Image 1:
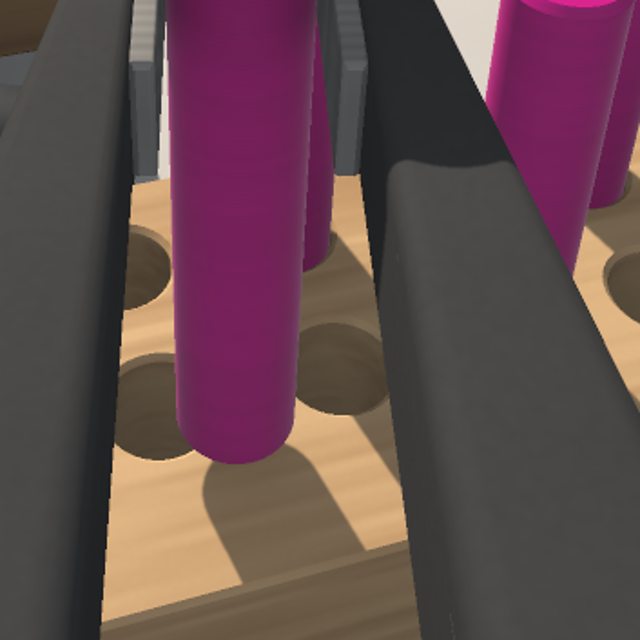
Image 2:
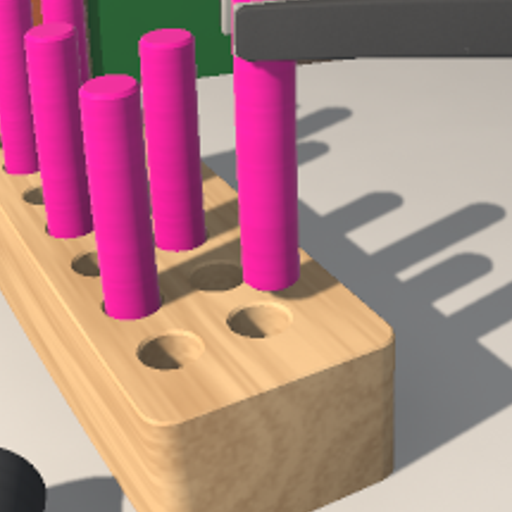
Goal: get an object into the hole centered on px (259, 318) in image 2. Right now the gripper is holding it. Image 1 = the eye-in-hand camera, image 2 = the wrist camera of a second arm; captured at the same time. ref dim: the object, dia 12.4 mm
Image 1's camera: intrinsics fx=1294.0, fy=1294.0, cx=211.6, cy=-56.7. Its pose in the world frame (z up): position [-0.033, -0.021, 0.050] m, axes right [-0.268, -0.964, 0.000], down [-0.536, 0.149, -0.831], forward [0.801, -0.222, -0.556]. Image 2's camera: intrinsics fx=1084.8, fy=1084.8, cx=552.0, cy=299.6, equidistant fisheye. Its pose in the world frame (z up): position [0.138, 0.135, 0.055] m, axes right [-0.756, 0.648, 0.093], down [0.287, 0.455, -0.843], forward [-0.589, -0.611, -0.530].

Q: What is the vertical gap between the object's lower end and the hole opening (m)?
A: 0.0043
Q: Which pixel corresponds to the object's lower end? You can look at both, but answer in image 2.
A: [271, 278]
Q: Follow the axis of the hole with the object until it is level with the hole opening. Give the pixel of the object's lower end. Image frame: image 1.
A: [234, 442]
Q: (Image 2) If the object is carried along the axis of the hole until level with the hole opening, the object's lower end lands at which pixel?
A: [272, 295]
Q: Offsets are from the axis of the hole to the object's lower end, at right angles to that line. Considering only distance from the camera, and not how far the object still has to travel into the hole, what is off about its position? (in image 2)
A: It is too far from the camera
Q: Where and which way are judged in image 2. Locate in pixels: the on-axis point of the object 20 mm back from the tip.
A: [268, 195]
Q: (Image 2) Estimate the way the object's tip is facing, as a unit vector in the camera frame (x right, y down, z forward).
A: [-0.09, 0.84, 0.53]
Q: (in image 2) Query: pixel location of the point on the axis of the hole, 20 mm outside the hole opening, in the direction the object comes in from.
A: [254, 235]
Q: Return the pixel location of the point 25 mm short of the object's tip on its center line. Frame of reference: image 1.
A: [237, 251]
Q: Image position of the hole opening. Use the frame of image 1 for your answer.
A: [159, 405]
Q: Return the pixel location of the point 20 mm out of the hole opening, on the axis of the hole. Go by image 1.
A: [155, 280]
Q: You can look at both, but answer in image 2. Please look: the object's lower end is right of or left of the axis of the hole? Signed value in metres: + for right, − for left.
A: +0.0031
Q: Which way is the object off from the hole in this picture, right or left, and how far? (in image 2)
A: Right, 3.1 mm
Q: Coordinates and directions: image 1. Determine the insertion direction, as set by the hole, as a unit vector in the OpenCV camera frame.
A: [0.00, 0.83, 0.56]
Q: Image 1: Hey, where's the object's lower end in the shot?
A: [235, 417]
